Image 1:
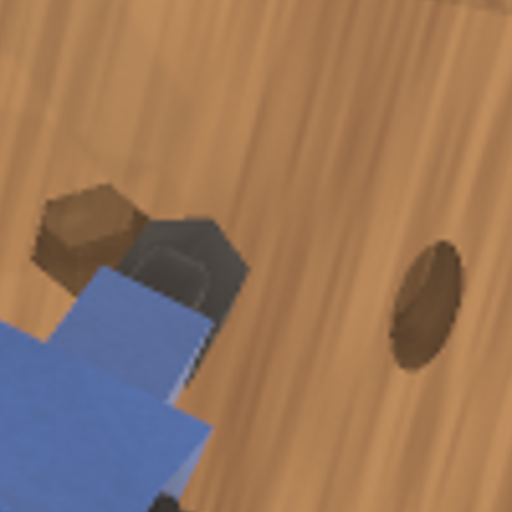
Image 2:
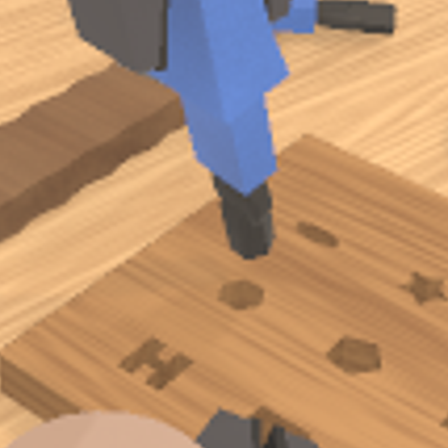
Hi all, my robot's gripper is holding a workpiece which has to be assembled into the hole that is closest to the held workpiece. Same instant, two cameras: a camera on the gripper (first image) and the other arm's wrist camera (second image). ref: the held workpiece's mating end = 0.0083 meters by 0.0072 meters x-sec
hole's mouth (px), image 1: (93, 241)
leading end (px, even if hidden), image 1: (188, 270)
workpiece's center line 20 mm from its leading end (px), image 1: (121, 373)
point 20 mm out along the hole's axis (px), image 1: (116, 367)
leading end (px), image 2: (252, 243)
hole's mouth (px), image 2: (241, 294)
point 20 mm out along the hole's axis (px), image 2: (249, 202)
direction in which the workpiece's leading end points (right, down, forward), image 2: [0.15, 0.61, 0.77]
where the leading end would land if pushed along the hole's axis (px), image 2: (250, 274)
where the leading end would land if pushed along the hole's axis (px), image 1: (177, 227)
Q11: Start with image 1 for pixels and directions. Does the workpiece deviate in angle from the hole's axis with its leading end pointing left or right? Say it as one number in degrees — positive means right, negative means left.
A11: 16
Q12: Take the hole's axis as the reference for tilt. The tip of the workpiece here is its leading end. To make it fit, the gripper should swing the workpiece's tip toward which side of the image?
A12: Left
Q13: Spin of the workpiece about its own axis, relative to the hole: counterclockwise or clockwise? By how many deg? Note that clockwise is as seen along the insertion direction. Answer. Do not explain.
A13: 9° clockwise
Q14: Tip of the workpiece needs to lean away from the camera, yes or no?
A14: No
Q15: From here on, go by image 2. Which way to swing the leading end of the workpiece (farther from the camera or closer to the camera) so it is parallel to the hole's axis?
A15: closer
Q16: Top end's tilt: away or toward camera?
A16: toward
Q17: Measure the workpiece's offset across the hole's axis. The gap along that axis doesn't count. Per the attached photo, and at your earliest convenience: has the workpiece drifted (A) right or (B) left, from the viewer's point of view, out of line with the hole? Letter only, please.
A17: A
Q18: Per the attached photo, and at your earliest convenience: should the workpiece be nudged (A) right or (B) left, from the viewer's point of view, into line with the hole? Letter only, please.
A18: B
